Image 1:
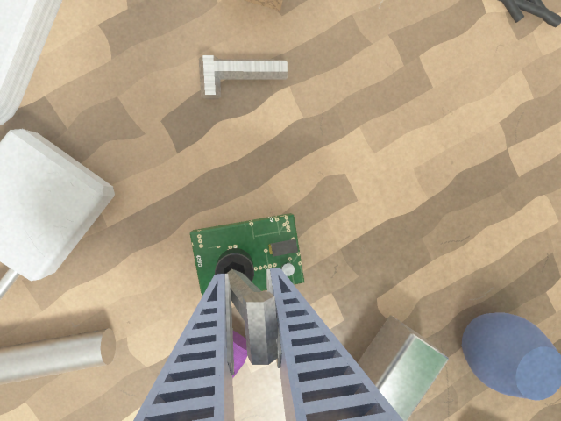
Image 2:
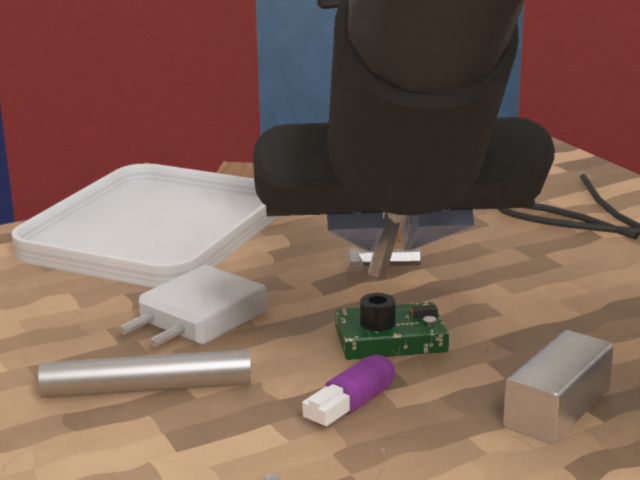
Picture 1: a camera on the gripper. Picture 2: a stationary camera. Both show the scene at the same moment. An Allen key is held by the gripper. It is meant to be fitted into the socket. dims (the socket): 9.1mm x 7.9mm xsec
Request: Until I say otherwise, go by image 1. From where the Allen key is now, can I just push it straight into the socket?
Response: No. Tilt the Allen key's rear end 13° to the left and 3° further from the camera, pivoting on its tip. Turn it 5° anticlockwise, as seen from its rear end. Then push it straight in.

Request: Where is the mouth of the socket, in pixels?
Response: (234, 273)

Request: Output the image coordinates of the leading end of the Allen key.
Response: (232, 280)

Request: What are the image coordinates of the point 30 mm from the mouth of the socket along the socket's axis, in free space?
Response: (232, 300)

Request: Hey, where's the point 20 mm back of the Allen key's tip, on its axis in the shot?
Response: (246, 297)

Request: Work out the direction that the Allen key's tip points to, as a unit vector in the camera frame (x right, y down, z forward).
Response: [-0.35, -0.04, 0.94]

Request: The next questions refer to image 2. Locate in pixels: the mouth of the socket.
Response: (377, 300)

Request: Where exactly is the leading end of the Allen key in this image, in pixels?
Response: (376, 275)

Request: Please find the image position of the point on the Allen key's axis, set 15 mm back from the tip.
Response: (385, 243)

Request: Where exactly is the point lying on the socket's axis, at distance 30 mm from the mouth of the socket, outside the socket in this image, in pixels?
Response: (377, 235)

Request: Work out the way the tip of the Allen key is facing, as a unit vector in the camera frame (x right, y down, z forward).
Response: [-0.21, 0.91, 0.36]

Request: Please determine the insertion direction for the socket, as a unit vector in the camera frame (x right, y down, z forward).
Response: [0.01, 0.92, 0.39]

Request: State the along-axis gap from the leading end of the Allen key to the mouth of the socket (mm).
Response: 11.5

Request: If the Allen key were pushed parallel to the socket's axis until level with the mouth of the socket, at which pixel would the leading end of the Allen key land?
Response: (376, 299)

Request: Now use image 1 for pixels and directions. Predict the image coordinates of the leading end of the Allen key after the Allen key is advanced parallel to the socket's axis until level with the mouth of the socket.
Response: (233, 271)

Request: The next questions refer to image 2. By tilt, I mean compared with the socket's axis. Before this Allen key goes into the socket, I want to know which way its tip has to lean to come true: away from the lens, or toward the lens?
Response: Away from the lens

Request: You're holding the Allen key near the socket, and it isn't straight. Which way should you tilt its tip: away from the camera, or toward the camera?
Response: away
